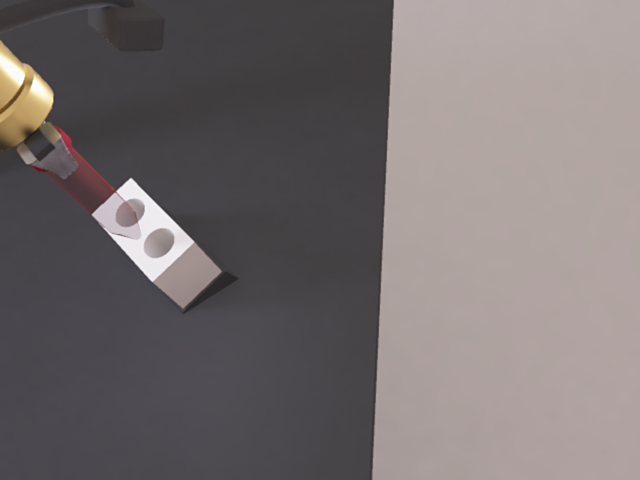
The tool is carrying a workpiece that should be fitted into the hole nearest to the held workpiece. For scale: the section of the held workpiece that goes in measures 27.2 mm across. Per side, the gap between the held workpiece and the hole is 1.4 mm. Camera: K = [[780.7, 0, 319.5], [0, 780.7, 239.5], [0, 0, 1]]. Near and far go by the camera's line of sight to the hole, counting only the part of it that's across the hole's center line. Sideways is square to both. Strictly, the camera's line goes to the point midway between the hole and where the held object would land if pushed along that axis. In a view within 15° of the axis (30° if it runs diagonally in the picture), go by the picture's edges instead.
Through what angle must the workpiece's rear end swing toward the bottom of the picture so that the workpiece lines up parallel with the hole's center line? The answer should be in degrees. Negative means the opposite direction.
0
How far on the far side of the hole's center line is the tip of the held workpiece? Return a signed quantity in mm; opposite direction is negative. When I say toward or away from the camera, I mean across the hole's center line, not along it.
5
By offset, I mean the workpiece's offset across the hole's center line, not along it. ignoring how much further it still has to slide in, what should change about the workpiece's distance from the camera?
make it closer
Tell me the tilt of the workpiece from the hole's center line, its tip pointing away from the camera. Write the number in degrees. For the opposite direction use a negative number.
-9
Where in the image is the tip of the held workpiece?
[138, 236]
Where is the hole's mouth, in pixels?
[158, 242]
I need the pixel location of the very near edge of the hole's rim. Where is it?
[168, 252]
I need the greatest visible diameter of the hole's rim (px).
35 px
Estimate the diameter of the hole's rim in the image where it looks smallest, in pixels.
26 px
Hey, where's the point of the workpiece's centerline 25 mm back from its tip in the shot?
[121, 220]
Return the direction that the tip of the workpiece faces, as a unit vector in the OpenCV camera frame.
[0.39, 0.54, 0.75]
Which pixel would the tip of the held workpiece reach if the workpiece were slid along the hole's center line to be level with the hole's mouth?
[148, 246]
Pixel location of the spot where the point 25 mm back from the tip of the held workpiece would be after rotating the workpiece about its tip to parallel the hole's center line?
[123, 222]
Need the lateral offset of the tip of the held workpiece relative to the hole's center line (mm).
10 mm
